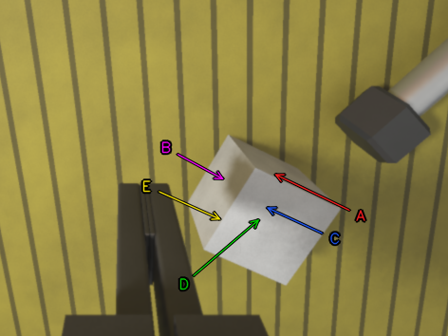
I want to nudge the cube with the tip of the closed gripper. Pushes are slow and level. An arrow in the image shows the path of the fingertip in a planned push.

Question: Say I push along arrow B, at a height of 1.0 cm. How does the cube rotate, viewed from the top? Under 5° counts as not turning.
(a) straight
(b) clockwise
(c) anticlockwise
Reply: a
